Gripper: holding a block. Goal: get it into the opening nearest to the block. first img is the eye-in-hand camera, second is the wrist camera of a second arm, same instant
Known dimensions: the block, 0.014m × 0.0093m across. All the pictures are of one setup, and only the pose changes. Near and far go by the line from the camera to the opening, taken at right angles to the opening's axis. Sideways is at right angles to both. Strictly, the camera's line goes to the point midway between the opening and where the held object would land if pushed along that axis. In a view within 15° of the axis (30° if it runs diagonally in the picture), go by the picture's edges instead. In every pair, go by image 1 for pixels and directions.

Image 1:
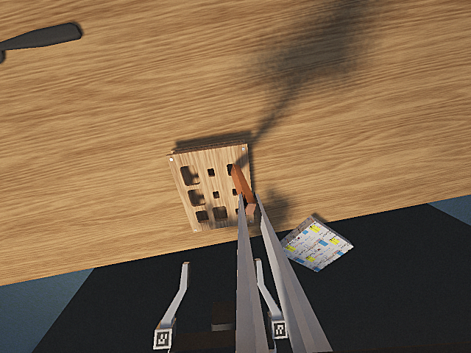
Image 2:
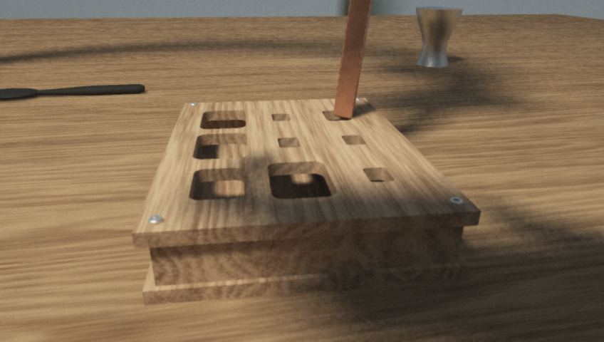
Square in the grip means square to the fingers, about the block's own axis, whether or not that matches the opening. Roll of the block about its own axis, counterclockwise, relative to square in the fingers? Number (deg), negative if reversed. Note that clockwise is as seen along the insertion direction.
-12
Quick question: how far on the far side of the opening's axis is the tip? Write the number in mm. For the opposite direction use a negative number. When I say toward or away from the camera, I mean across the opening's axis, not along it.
-0.4
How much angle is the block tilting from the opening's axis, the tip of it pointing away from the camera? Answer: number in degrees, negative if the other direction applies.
-4
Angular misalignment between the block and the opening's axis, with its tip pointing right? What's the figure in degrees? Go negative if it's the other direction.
-5
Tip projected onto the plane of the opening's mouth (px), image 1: (234, 168)
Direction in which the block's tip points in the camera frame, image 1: [-0.18, -0.50, 0.85]
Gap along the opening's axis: 0.8 mm

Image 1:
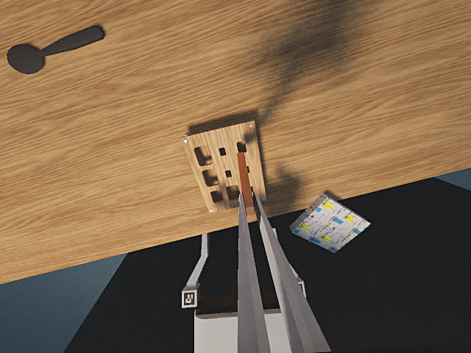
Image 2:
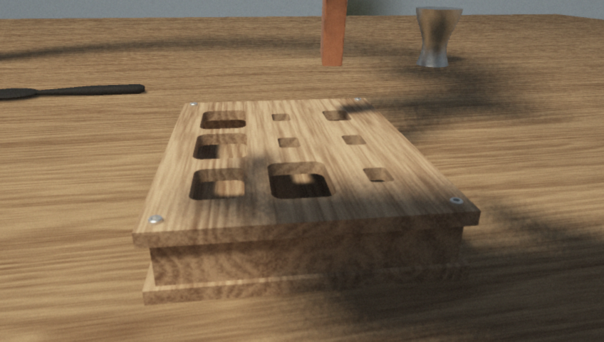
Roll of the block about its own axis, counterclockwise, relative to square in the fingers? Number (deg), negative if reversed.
8
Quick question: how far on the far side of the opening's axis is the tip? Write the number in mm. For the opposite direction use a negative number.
2.6
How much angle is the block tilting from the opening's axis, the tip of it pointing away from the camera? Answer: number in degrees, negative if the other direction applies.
-20
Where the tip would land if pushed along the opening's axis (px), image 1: (239, 150)
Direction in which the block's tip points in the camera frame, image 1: [-0.08, -0.73, 0.68]
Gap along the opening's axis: 28.8 mm

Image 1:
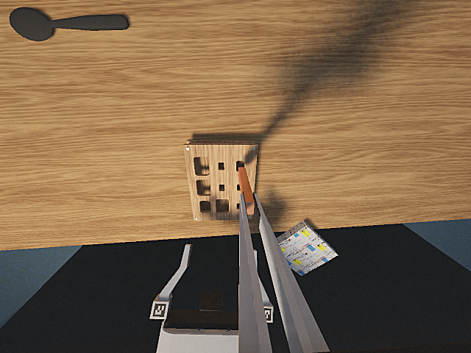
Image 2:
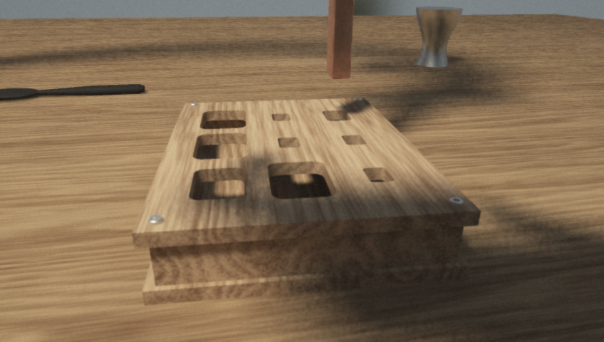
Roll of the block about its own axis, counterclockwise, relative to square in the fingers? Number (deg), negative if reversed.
0
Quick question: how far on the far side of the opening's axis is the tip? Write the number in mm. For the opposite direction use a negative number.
0.0
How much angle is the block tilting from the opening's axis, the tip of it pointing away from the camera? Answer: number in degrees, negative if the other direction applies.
0
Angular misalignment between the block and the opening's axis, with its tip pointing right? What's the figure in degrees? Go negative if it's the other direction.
0
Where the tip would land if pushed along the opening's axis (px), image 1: (240, 166)
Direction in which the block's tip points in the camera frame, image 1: [-0.05, -0.44, 0.90]
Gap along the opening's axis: 20.0 mm

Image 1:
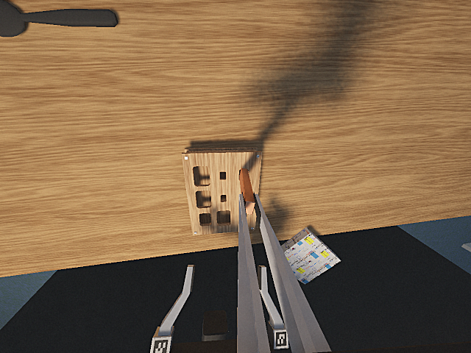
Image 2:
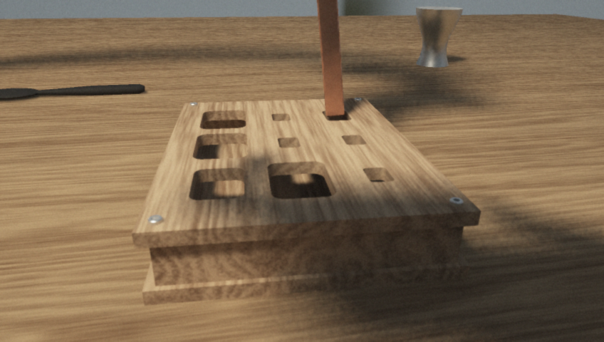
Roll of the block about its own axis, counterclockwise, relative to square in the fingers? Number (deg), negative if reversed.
-9
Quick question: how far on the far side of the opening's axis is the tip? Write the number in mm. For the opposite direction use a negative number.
-3.2
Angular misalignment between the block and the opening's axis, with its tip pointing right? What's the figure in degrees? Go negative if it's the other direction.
6
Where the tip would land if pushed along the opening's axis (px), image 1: (243, 172)
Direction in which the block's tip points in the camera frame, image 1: [-0.02, -0.42, 0.91]
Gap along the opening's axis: 0.7 mm

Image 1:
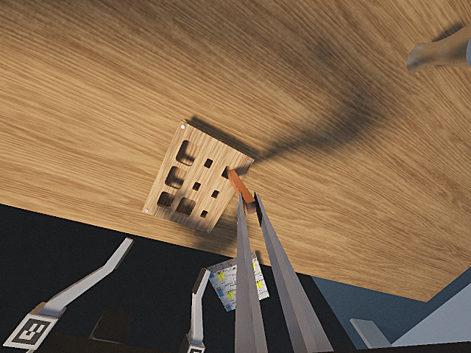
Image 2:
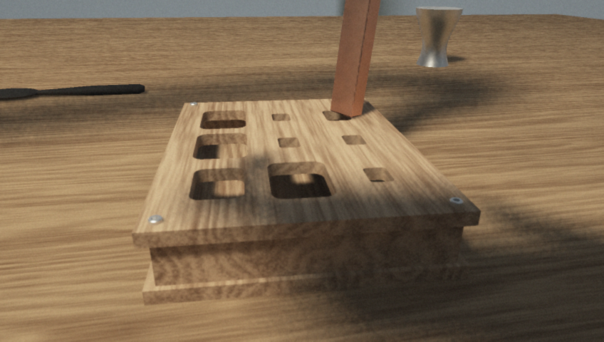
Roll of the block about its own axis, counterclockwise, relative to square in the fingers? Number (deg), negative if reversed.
10
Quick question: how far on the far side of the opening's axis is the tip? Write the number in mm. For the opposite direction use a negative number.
3.3
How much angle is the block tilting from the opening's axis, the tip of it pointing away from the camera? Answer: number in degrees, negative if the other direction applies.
-4
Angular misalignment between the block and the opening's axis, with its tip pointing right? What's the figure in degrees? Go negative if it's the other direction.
-5
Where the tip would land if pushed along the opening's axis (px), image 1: (230, 173)
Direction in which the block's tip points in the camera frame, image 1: [-0.26, -0.39, 0.88]
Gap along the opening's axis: 0.9 mm

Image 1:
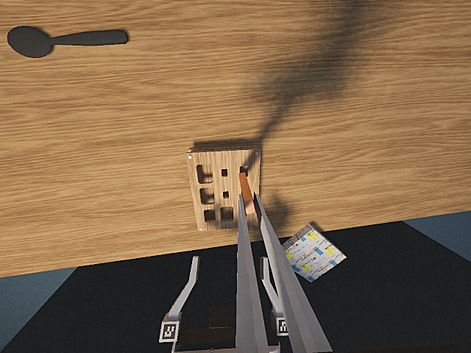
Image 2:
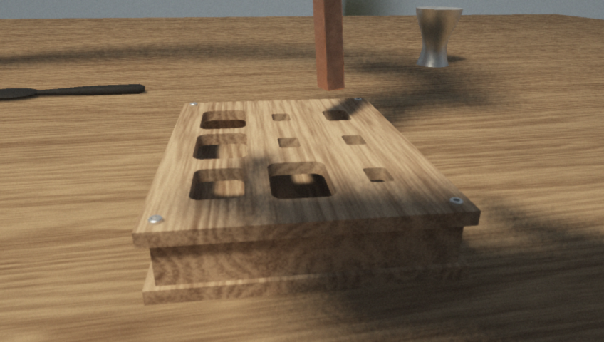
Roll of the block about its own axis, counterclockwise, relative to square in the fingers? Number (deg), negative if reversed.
13
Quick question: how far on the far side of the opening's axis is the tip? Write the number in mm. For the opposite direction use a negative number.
0.9
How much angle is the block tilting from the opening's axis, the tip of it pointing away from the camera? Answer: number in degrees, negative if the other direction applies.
5
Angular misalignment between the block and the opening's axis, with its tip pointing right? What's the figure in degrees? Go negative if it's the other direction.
2
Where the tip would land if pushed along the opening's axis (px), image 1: (241, 173)
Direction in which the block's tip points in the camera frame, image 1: [-0.03, -0.33, 0.94]
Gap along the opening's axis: 14.7 mm
